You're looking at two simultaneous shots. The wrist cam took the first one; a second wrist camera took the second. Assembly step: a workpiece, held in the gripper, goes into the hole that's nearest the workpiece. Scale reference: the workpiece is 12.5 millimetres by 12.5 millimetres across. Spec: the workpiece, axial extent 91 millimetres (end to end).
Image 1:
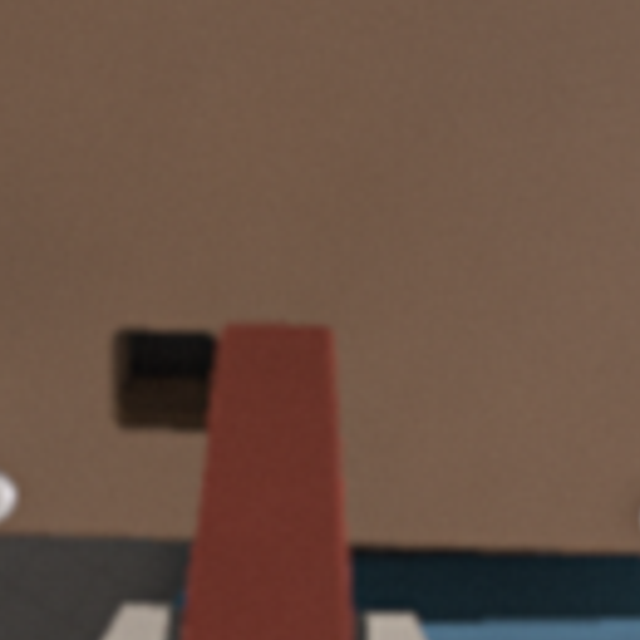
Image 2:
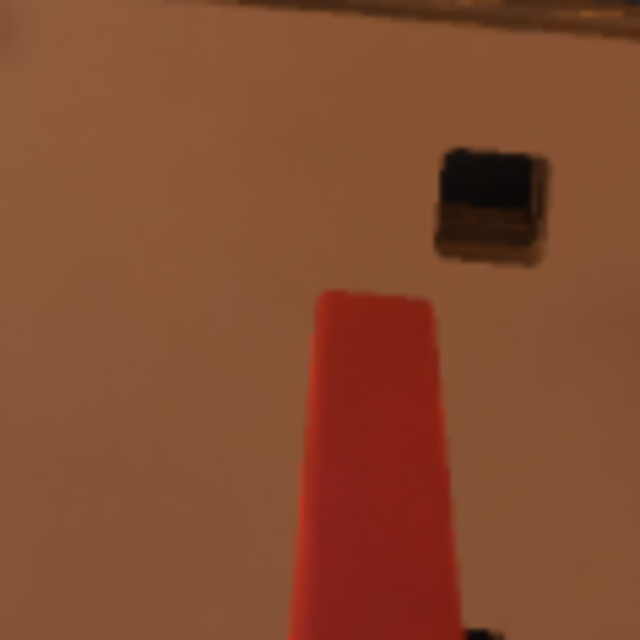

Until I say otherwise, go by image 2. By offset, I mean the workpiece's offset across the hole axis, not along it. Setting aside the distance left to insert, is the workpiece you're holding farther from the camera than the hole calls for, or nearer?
Farther
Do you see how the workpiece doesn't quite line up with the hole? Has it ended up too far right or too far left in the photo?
It's ended up too far left.
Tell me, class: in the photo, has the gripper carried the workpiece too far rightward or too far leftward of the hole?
It has carried it too far leftward.
